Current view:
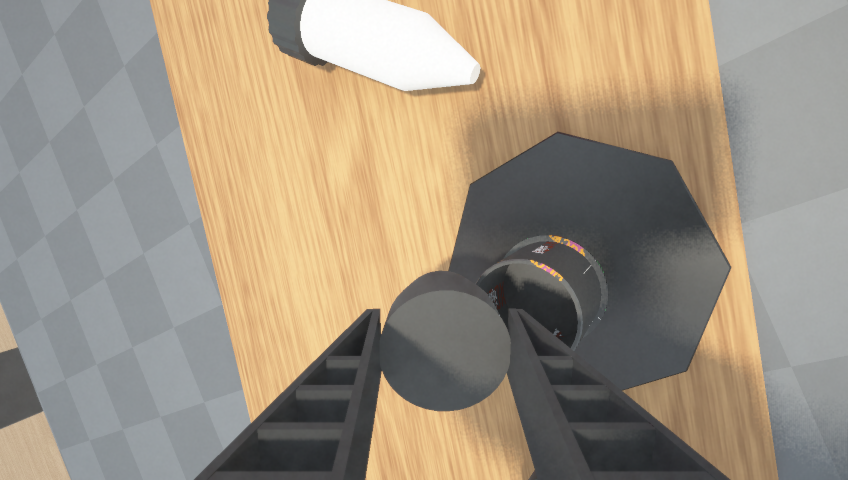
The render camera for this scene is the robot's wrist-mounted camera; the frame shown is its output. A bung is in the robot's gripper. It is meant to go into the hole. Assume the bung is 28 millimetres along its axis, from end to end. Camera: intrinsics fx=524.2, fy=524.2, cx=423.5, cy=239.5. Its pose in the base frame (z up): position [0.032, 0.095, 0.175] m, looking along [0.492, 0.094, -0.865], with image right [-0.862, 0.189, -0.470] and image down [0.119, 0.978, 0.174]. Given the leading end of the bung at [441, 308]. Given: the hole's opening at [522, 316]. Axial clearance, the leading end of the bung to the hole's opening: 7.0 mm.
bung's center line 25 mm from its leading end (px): [444, 346]
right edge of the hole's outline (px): [577, 325]
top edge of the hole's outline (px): [524, 263]
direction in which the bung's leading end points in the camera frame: [0.00, -0.26, 0.97]
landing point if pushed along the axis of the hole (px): [451, 302]

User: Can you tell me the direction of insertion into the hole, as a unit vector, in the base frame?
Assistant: [0.00, 0.00, -1.00]

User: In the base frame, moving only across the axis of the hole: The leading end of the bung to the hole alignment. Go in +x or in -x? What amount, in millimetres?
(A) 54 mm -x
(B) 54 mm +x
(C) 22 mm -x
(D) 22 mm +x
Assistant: C

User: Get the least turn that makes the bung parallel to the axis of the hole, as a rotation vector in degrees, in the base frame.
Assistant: [10, 27, 0]

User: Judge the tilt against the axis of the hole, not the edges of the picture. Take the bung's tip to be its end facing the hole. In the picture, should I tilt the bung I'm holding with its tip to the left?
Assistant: No

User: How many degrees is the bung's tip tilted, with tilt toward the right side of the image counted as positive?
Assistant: -28°

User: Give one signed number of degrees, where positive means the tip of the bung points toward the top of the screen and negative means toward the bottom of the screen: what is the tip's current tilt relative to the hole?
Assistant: 4

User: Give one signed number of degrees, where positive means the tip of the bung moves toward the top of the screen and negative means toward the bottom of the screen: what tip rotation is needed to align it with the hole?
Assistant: -4

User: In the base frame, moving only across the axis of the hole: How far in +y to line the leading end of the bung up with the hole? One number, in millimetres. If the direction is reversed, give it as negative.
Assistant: 6

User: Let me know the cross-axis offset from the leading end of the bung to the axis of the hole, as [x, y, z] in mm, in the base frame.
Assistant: [-22.3, 5.6, 0.0]
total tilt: 28 deg
